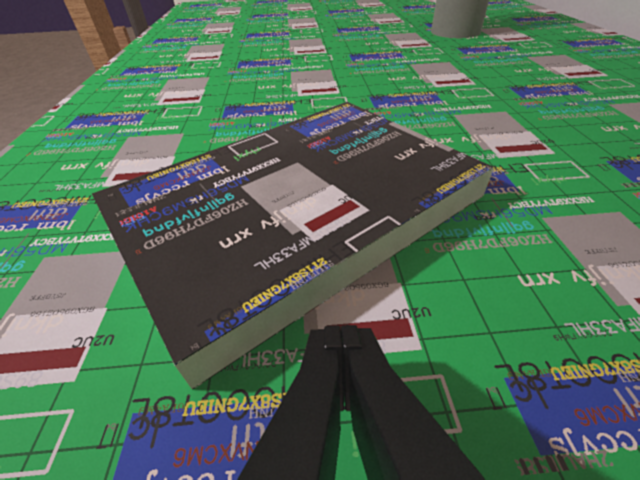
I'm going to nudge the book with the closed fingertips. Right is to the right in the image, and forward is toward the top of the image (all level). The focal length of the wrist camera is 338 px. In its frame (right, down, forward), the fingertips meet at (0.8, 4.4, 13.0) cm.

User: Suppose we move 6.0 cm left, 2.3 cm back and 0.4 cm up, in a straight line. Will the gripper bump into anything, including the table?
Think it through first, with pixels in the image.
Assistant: Path of the gripper's tip: (341, 354) to (162, 418)
Height above the table: 1.8 cm to 2.2 cm
Nothing is in the way.
Answer: No
